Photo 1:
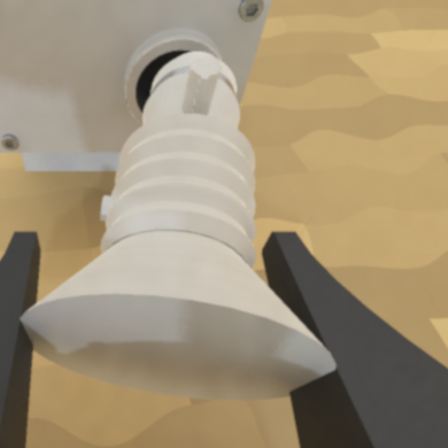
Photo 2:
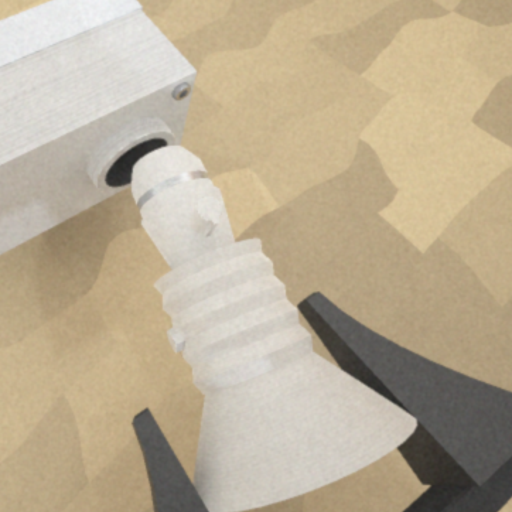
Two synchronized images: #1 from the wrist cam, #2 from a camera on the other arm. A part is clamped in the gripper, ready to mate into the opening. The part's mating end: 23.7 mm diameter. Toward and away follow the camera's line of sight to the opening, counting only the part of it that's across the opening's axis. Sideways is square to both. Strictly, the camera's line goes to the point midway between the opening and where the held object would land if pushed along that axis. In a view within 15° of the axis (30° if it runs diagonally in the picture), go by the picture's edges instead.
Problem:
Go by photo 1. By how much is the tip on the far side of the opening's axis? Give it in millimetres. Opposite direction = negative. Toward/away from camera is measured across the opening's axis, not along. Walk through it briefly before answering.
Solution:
Photo 1: tip at (194, 81), opening at (174, 90)
Photo 2: tip at (158, 160), opening at (136, 163)
Let g be the gap along the axis, d the offset away from photo 1's camera, and s the offset to the right in photo 1
s ≈ 6.1 mm
In photo 1 it looks -1.0 mm out along the axis: 0.53 g + 0.85 d - 0.04 s = -1.0
In photo 2 it looks 3.3 mm out along the axis: 0.91 g + 0.4 d + 0.01 s = 3.3
Solving: g = 5.4 mm, d = -4.3 mm
Answer: -4.3
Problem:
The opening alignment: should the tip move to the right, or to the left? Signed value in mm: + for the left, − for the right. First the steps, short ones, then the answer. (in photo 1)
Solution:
Tip at (194, 81), opening at (174, 90)
Gap along the axis ≈ 5.5 mm
Pushed straight in, it lands at (191, 71)
Its miss has a component of 20.8 px to the right
Scale that way ≈ 3.42 px/mm
Offset = 20.8 / 3.42 = 6.1 mm
Answer: 6.1
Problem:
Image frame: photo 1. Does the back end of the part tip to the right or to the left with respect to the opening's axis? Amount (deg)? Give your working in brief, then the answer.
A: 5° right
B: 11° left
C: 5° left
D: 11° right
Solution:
Tip at (194, 81)
50 mm back along its center line: (179, 217)
If it were straight, that would be at (221, 207)
The difference has a component of 43.2 px to the left
At about 4.58 px/mm, that's 43.2 / 4.58 = 9.4 mm
Its back end leans asin(9.4 / 50) = 11° that way, so its tip points to the right
Answer: B
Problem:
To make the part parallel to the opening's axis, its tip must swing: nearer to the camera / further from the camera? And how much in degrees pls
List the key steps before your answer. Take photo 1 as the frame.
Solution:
If it were straight, the part would be seen about 32° from end-on
It's seen about 34° from end-on
Its back end leans 34 - 32 = 2° further from the camera, so its tip points nearer to the camera
Answer: Further, 2°
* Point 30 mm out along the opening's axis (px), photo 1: (184, 154)
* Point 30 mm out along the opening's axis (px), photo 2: (190, 237)
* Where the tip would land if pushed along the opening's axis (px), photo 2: (149, 148)
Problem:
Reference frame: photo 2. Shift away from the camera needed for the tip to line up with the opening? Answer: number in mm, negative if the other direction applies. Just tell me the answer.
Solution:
4.2
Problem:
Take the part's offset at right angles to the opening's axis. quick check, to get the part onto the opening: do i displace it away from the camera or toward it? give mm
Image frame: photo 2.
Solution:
away from the camera, 4.2 mm
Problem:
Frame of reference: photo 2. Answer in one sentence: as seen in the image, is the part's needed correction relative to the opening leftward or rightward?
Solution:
Its needed correction is leftward.
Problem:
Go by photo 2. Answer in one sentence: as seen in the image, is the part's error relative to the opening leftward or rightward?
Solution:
Its error is rightward.
